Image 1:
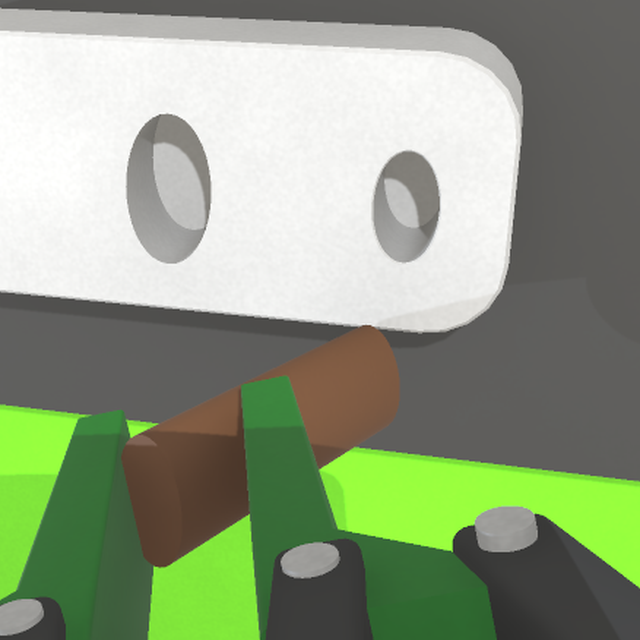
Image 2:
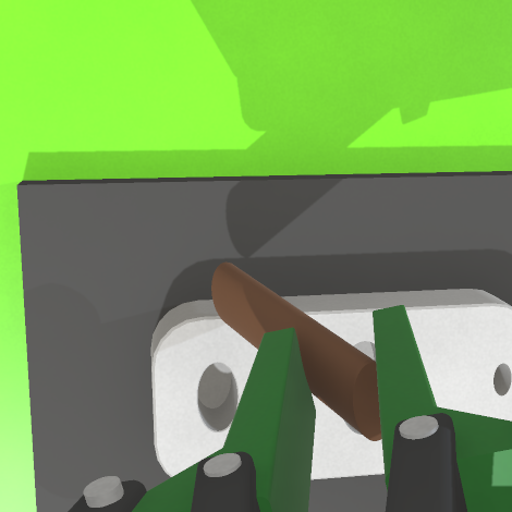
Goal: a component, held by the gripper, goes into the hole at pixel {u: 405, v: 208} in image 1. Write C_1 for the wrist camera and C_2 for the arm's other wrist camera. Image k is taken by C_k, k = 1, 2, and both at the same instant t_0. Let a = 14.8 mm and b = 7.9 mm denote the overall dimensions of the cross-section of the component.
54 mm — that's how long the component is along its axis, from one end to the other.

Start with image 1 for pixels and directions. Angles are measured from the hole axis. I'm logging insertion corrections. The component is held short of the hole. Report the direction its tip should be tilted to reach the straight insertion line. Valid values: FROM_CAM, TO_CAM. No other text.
TO_CAM

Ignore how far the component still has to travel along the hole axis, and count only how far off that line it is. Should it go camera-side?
Yes.

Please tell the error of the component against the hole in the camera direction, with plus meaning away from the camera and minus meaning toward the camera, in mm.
+23.7 mm

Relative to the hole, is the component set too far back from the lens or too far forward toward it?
Too far back from the lens, 23.7 mm.

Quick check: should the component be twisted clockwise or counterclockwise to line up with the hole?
clockwise

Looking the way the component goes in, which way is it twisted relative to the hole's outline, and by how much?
Counterclockwise, 14°

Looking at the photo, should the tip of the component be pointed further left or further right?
It should be pointed further left.
